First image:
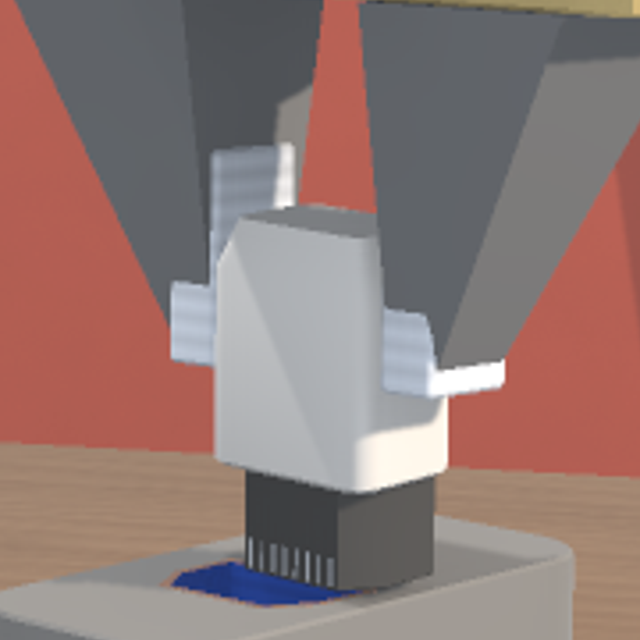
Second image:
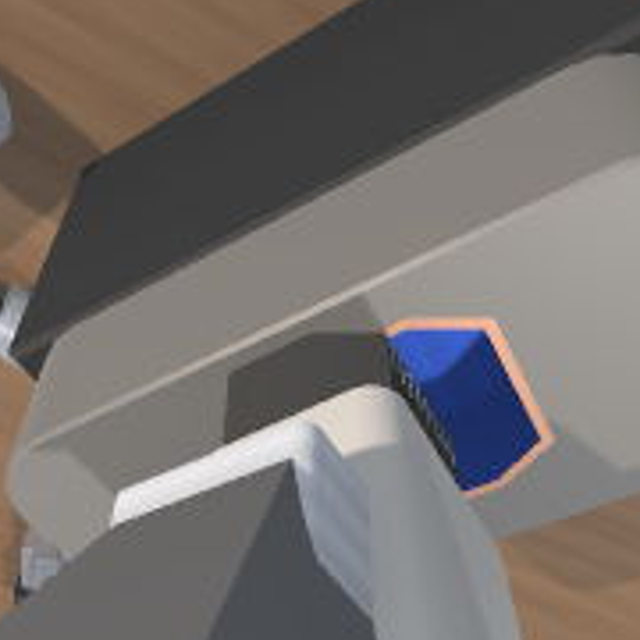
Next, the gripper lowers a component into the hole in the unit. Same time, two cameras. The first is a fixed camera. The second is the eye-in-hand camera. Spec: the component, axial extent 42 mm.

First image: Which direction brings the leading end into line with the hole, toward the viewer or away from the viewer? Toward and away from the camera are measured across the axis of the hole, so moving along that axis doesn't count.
Toward
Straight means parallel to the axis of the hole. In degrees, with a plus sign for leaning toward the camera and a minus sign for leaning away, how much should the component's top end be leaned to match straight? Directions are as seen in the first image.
-2°
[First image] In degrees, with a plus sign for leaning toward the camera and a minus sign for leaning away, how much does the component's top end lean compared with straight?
+2°
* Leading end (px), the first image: (328, 570)
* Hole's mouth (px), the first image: (257, 585)
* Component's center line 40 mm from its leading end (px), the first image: (333, 238)
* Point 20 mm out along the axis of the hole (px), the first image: (260, 418)
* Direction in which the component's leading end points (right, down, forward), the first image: [-0.01, 0.99, 0.13]
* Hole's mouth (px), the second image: (441, 416)
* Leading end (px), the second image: (352, 418)
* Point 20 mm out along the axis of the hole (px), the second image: (467, 585)
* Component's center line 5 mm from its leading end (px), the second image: (354, 454)
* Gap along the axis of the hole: 1.6 mm
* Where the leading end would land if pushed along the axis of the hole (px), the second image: (351, 407)
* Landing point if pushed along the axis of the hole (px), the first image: (328, 583)
